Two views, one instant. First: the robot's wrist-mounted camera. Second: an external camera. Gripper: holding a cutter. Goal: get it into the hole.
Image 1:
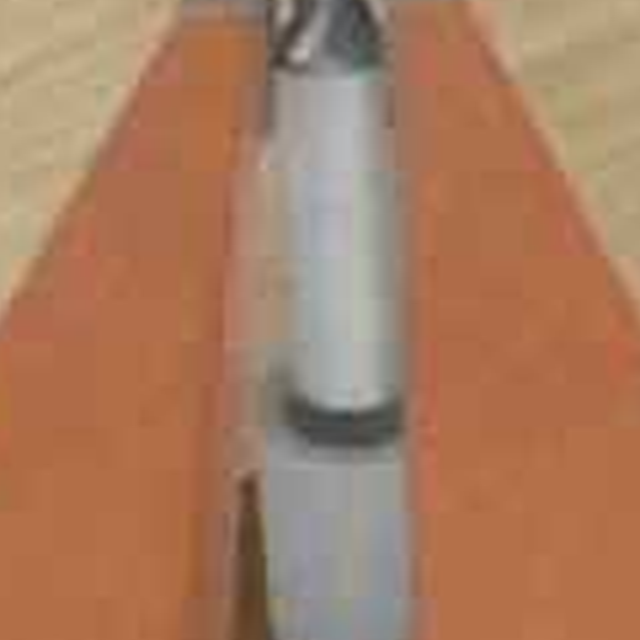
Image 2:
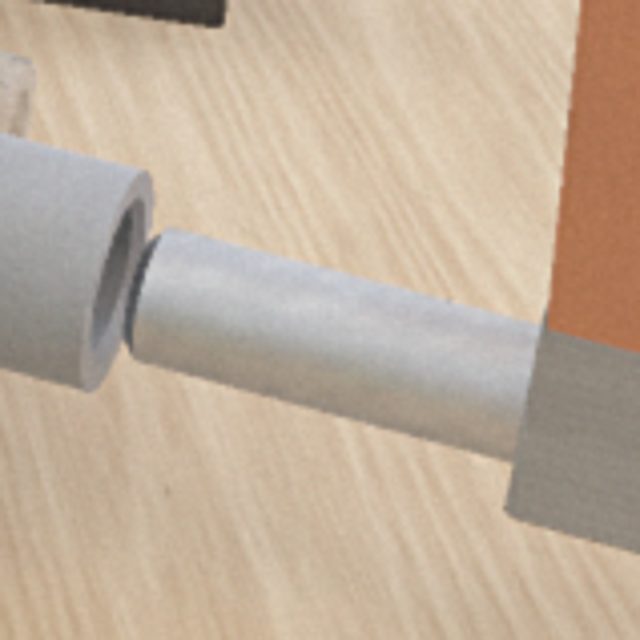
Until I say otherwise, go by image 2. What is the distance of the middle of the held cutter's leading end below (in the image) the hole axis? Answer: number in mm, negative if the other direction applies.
0.3
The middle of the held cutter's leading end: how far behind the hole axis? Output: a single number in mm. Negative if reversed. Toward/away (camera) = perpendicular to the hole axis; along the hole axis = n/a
0.2
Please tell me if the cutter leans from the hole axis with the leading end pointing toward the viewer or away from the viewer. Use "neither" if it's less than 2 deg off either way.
neither
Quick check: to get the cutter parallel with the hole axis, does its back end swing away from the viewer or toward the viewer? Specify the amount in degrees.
0 deg
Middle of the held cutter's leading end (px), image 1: (351, 381)
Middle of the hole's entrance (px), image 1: (352, 400)
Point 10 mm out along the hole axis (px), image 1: (348, 316)
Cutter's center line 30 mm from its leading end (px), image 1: (333, 113)
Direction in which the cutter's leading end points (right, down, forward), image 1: [0.07, 0.88, 0.47]
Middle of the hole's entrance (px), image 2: (118, 281)
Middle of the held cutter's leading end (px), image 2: (140, 290)
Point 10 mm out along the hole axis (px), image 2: (229, 311)
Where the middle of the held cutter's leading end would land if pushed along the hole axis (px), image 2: (117, 284)
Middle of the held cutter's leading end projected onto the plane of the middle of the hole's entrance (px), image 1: (352, 398)
